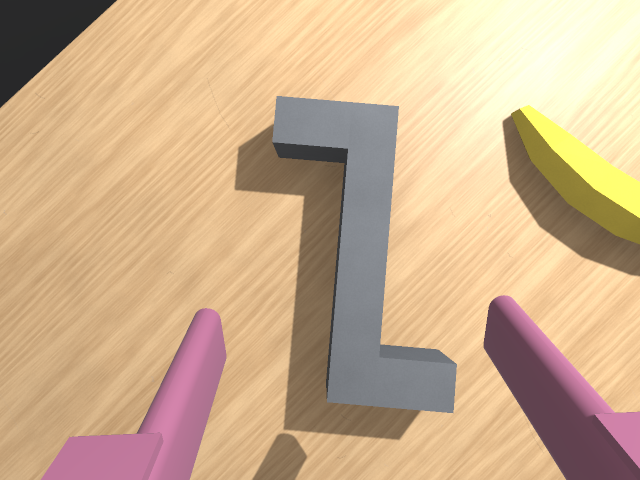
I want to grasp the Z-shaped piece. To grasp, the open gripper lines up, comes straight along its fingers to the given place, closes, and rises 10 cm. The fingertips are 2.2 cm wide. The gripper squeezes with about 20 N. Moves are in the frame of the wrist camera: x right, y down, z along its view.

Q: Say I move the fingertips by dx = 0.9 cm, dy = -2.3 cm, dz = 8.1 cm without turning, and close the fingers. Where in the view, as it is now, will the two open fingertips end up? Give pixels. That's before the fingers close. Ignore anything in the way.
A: [279, 256] and [438, 249]

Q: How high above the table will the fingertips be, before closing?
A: 1.5 cm

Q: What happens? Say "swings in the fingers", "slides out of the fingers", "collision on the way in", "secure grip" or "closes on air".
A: secure grip
